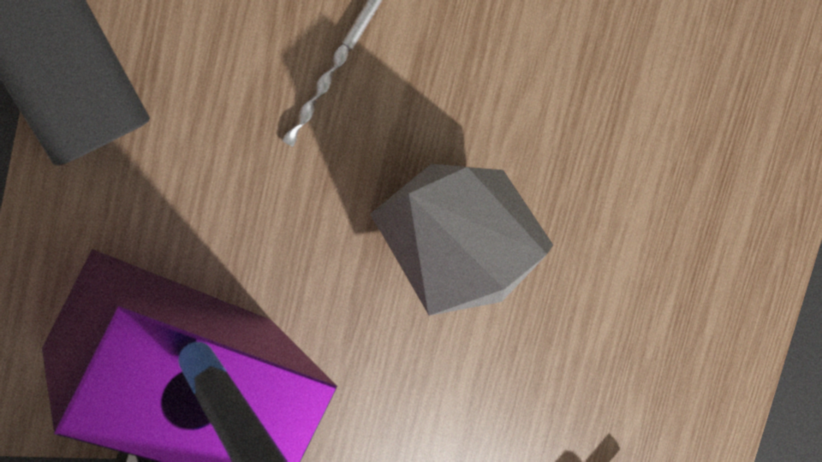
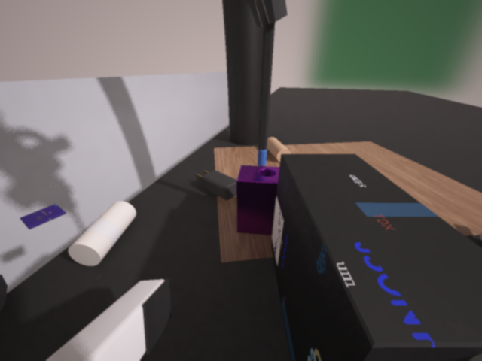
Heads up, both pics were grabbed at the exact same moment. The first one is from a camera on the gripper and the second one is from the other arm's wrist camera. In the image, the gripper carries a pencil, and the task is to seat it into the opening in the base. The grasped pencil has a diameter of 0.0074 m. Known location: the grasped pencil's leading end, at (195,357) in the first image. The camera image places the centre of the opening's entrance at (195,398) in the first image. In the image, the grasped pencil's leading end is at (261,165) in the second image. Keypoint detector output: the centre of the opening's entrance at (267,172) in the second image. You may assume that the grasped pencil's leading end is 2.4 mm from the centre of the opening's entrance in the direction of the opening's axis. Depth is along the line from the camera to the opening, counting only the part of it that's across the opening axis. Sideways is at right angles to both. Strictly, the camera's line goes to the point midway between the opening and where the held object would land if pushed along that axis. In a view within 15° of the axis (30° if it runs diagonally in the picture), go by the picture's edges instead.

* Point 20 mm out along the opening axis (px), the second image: (269,149)
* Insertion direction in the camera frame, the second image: [0.00, 0.88, 0.48]
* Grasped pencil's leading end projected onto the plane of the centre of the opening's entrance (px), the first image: (193,353)
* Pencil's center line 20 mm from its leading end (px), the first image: (217,393)
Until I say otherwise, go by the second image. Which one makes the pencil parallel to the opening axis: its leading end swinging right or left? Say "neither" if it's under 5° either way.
neither
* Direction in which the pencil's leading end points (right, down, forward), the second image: [0.00, 0.87, 0.49]
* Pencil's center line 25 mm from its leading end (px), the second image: (263,137)
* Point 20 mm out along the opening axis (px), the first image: (217,438)
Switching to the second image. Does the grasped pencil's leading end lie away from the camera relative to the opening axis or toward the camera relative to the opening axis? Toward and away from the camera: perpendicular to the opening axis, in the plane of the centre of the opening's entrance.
Away
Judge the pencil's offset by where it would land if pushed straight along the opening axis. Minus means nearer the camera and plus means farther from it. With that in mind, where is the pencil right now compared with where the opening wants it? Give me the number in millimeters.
+9.2 mm
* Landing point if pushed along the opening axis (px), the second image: (261,167)
